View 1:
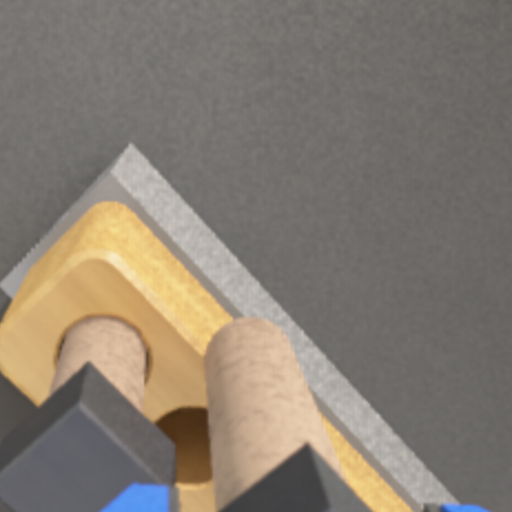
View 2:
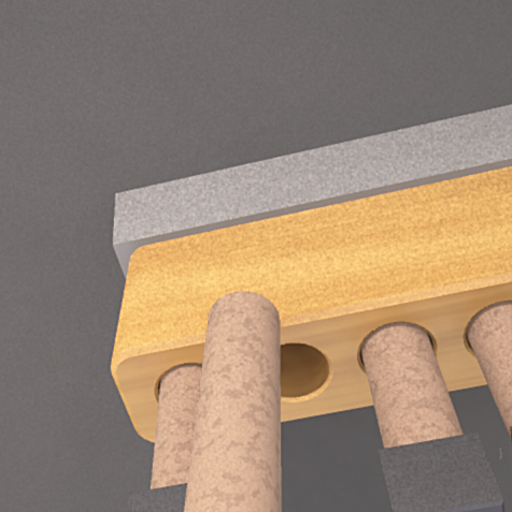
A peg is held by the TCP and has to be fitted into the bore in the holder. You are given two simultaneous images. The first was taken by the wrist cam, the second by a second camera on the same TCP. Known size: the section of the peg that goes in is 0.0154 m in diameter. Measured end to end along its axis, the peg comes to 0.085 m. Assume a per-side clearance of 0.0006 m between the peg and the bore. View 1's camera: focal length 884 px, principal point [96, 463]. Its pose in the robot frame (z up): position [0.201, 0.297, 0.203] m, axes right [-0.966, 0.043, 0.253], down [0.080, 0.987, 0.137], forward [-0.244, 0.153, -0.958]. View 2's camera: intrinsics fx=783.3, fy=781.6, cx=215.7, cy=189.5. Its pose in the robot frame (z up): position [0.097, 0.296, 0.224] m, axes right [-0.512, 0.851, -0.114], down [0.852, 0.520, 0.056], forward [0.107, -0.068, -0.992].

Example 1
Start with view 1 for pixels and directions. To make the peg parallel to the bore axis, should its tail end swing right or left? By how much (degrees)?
right, 0.4 deg
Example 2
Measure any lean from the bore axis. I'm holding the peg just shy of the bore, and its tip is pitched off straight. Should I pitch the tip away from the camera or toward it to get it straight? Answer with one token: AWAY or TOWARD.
TOWARD
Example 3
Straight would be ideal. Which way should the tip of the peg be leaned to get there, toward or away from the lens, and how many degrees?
Toward the lens, 3.7°
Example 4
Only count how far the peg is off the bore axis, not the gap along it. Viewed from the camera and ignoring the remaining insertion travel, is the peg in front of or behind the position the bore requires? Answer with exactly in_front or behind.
in_front
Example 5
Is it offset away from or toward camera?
Toward
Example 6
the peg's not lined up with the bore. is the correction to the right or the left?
to the left
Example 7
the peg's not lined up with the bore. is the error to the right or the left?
to the right
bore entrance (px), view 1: [190, 448]
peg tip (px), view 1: [248, 360]
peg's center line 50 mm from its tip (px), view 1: [276, 477]
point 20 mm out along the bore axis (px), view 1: [194, 500]
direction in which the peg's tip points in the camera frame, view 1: [0.09, -0.40, 0.91]
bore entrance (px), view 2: [293, 373]
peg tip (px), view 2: [244, 320]
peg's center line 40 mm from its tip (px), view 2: [235, 465]
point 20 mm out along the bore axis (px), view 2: [301, 439]
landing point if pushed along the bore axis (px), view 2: [243, 312]
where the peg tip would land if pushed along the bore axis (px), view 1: [246, 354]
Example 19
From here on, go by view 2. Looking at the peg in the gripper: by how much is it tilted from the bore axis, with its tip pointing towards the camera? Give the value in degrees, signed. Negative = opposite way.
-1.2
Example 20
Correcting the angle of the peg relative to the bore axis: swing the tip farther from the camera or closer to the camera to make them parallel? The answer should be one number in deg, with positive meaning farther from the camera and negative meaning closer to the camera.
-1.2
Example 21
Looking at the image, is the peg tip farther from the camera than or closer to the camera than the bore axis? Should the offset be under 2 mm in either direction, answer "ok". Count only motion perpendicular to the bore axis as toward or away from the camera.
closer
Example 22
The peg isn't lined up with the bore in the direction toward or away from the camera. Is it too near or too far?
Too near
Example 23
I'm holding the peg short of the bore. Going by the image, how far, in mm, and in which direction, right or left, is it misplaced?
9.9 mm, left
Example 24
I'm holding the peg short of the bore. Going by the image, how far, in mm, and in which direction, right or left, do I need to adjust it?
9.9 mm, right
